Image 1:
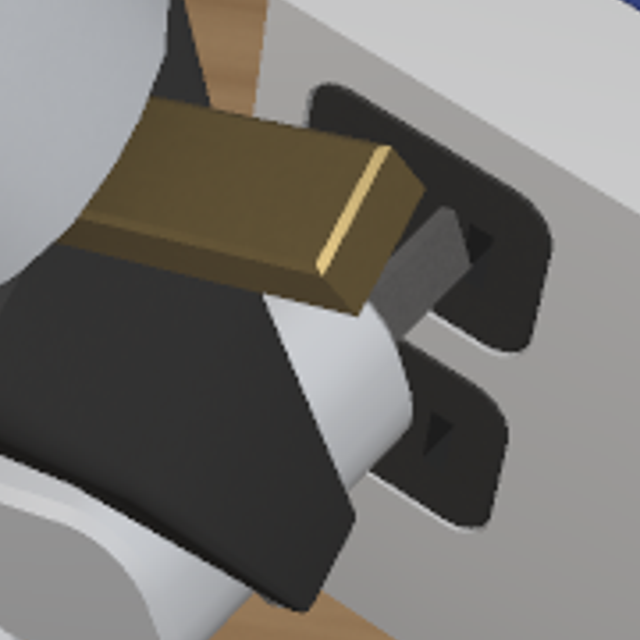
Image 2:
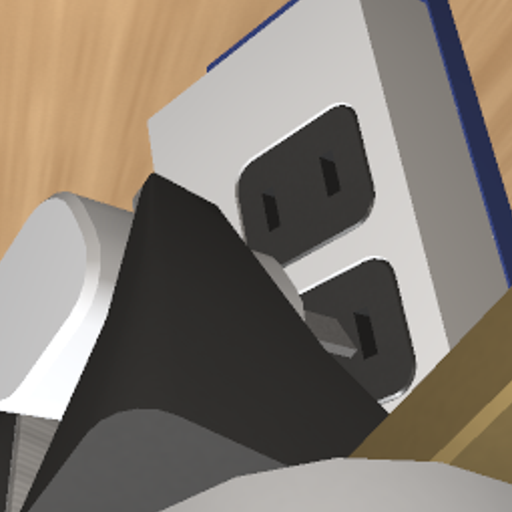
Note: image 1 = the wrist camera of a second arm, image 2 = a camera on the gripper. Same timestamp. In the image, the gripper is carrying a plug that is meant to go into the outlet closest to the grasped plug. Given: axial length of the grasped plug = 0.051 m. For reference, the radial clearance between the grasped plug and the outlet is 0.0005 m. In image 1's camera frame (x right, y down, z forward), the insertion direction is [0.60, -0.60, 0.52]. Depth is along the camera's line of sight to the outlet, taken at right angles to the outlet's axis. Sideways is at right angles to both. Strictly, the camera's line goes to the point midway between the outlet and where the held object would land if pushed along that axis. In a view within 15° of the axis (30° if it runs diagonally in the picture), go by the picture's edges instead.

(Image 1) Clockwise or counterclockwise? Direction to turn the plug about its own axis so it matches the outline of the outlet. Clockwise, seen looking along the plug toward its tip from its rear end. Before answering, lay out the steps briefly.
Across its tip, its midline runs from (393, 192) to (410, 248)
Matched to the outlet, that would run from (405, 197) to (398, 243)
So it's rolled about 24° counterclockwise
Answer: Clockwise
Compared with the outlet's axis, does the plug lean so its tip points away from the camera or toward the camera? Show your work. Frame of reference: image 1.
If it were straight, the plug would be seen about 53° from end-on
It's seen about 55° from end-on
Its rear end leans 55 - 53 = 2° away from the camera, so its tip points toward the camera
Answer: Toward
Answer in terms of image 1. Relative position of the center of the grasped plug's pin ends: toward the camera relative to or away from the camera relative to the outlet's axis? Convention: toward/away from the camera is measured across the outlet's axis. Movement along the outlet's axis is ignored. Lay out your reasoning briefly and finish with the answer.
Image 1: tip at (402, 220), outlet at (418, 222)
Image 2: tip at (317, 369), outlet at (332, 347)
Let g be the gap along the axis, d the offset away from image 1's camera, and s the offset downward in image 1
s ≈ -1.1 mm
In image 1 it looks 1.0 mm out along the axis: 0.8 g + 0.6 d = 1.0
In image 2 it looks 3.4 mm across the axis (down is positive): -0.99 d + 0.11 s = 3.4
Solving: g = 3.9 mm, d = -3.6 mm
Answer: Toward
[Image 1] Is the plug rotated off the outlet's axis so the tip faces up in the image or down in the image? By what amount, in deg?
Up, 1°
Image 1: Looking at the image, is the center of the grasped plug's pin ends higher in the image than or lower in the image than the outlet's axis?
Higher
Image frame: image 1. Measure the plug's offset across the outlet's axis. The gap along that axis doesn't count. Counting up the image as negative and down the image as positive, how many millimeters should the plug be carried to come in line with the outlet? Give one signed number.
+1.1 mm
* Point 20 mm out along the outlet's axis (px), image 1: (286, 351)
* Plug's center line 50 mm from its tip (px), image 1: (48, 579)
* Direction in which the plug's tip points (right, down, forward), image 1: [0.60, -0.63, 0.49]
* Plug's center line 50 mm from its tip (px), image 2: (28, 300)
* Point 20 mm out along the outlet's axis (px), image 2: (236, 327)
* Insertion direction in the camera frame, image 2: [0.79, 0.17, 0.59]
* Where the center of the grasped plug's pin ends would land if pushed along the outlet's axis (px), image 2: (335, 372)
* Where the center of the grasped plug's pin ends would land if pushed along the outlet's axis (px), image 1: (427, 196)
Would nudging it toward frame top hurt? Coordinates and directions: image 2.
No
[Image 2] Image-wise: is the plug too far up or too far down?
Too far down
